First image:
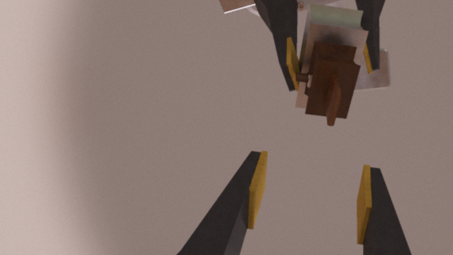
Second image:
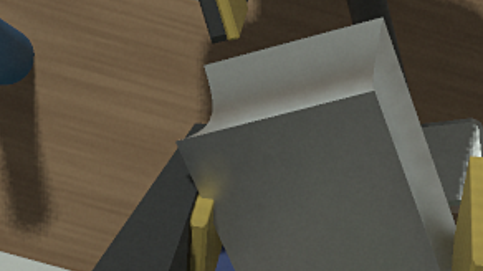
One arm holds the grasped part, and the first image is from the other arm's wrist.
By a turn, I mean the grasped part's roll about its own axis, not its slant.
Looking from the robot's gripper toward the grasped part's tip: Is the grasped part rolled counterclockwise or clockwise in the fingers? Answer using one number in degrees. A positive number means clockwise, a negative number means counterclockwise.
-25
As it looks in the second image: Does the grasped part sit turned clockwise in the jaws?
No
